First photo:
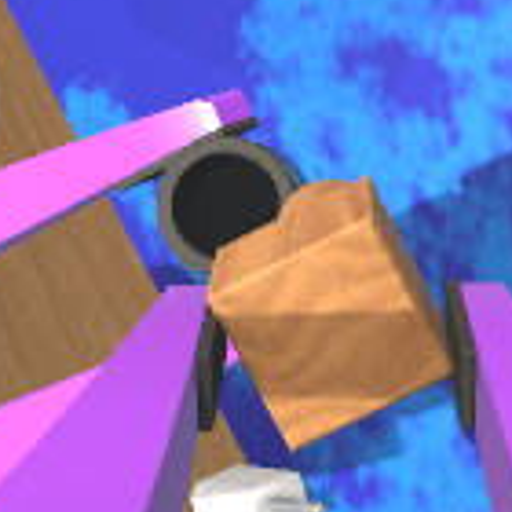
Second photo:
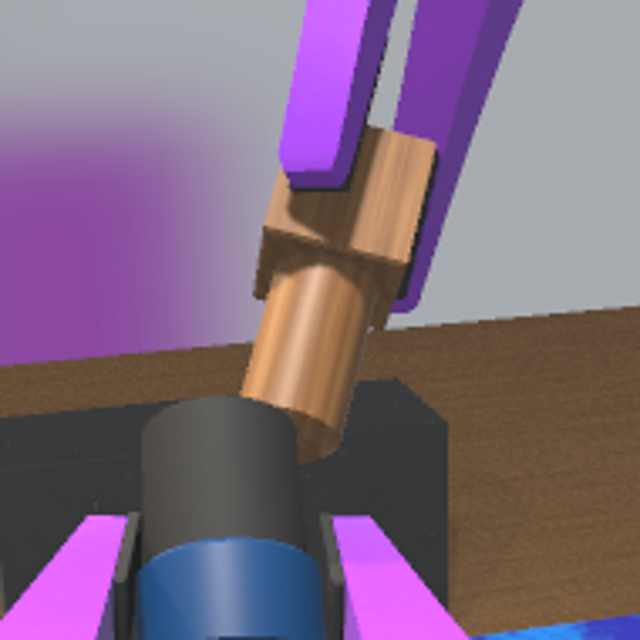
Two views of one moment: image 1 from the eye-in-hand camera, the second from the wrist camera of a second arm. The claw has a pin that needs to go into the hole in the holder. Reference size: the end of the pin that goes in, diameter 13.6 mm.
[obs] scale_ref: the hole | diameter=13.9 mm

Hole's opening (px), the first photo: (225, 206)
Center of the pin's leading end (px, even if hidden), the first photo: (331, 229)
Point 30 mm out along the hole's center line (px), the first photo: (196, 185)
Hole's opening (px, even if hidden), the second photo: (218, 433)
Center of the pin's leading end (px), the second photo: (283, 445)
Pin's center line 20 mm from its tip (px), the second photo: (319, 307)
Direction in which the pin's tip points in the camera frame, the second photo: [-0.24, 0.91, -0.34]
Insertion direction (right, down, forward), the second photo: [0.07, 0.90, -0.42]
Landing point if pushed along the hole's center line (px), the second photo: (285, 474)
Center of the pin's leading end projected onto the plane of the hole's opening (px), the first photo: (332, 231)
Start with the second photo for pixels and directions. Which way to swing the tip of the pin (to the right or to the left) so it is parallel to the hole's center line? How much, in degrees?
17.6 degrees right
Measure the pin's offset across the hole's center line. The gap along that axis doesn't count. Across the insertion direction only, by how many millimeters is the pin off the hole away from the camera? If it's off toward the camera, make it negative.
+12 mm
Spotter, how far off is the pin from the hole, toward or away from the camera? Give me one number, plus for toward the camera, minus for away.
-12 mm
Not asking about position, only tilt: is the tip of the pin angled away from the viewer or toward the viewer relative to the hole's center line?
Away
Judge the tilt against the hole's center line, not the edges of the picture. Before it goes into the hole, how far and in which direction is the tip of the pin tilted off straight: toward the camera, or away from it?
4.3° away from the camera
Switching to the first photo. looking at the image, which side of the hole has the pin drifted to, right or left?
right
